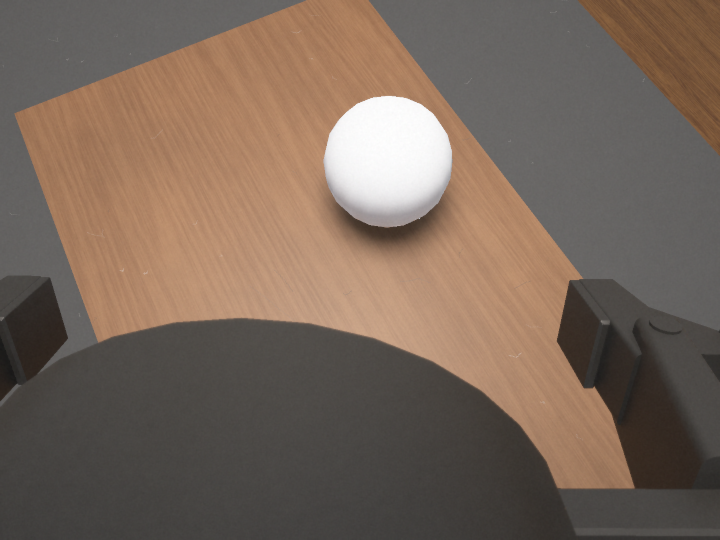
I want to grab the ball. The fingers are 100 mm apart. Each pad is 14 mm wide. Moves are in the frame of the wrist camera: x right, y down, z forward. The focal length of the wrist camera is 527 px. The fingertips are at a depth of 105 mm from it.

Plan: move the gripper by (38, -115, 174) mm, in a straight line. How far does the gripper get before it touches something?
About 197 mm

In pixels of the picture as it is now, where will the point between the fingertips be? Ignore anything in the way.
(414, 68)

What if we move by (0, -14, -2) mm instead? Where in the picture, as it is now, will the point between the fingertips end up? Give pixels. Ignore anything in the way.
(310, 240)

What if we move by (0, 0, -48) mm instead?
(269, 342)

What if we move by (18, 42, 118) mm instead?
(380, 387)

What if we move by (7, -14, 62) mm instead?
(352, 249)

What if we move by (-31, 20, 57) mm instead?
(226, 362)

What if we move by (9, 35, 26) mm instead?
(355, 441)

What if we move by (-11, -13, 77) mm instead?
(298, 253)
